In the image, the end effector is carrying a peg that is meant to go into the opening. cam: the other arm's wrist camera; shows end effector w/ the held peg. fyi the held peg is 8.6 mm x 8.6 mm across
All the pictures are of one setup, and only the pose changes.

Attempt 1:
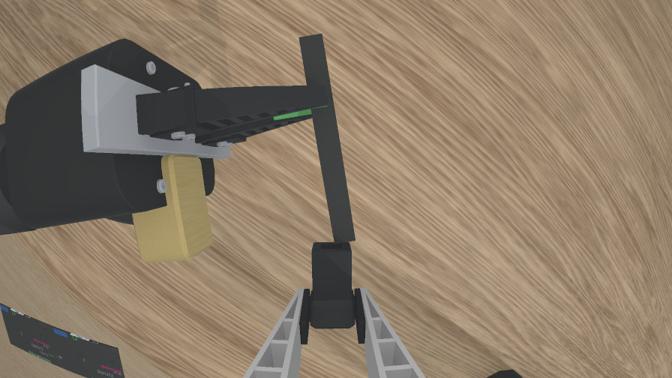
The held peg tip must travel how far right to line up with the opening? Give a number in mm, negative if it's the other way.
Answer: -5.3
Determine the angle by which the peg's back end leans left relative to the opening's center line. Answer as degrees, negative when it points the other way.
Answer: 9
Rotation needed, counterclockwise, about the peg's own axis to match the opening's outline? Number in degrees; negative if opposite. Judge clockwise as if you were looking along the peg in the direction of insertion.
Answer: 0
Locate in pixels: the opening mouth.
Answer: (331, 246)
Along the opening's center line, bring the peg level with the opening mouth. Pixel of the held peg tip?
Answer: (344, 243)

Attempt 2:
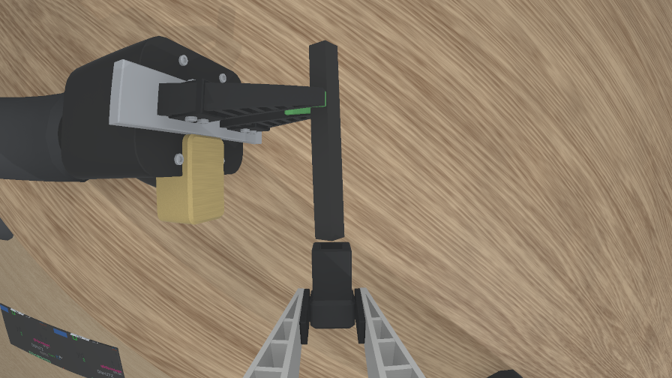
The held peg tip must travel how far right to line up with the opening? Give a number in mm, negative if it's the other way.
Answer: 0.6
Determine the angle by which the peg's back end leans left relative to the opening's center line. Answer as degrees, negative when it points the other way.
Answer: 2
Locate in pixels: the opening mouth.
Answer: (331, 246)
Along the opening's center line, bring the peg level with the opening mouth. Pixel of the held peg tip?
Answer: (330, 244)

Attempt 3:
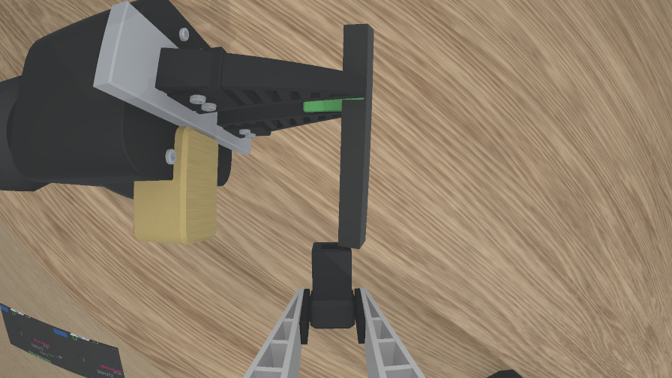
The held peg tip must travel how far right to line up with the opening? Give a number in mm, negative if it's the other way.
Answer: -8.1
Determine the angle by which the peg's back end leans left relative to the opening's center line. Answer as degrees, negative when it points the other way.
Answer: -2
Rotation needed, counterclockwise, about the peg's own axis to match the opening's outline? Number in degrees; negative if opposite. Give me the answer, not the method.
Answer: 21
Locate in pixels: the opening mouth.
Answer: (331, 246)
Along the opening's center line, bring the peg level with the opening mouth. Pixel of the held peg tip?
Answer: (352, 247)

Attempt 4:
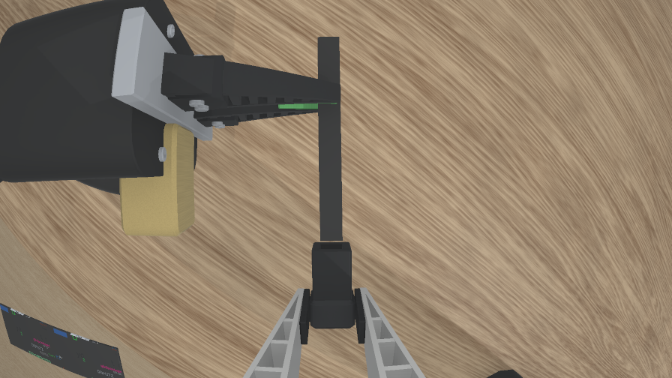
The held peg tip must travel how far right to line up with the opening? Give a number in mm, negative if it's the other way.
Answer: 0.0
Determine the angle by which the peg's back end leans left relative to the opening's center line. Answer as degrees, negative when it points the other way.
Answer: 0
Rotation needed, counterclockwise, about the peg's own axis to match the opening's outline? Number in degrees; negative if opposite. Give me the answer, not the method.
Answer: 0
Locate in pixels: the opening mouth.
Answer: (331, 246)
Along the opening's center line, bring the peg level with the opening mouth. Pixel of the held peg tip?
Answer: (331, 246)

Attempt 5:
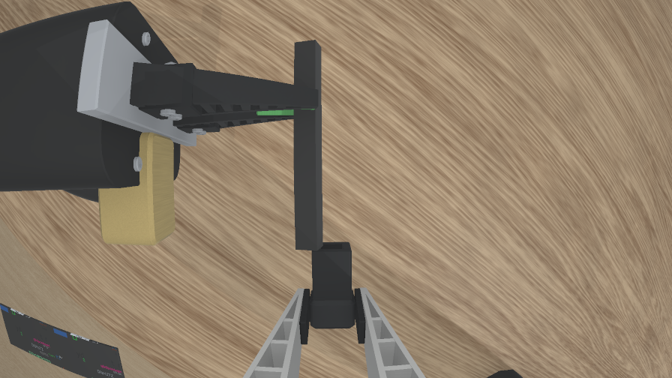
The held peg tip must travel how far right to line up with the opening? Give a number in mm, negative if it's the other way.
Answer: 8.7
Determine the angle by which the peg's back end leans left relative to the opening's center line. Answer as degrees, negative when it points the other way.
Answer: 0
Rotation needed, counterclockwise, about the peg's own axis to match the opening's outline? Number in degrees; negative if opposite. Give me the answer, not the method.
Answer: 14
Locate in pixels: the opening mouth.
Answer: (331, 246)
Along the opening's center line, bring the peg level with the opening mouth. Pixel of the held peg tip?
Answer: (309, 247)
